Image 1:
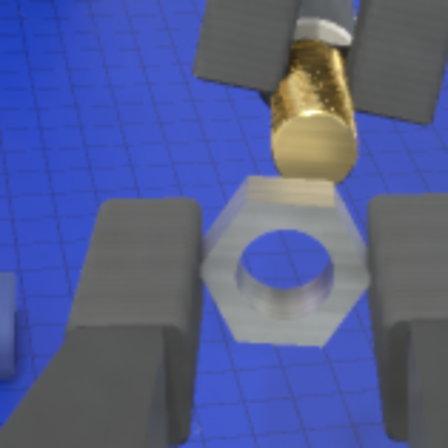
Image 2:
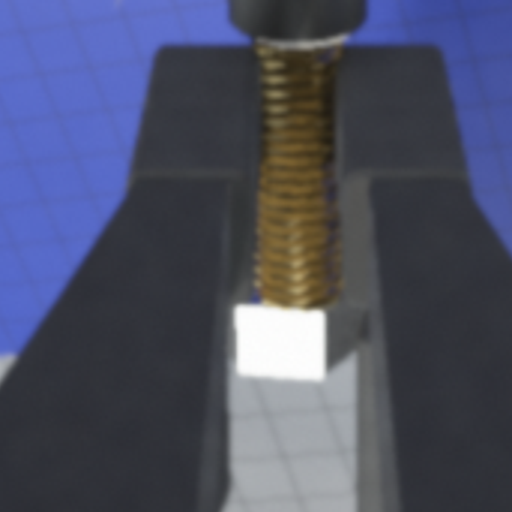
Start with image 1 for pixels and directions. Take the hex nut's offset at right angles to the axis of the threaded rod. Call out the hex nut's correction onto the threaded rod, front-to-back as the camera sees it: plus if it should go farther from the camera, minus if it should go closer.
-10 mm
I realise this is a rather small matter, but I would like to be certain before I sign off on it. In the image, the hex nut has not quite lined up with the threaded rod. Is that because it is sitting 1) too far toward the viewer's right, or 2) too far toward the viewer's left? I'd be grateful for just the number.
2
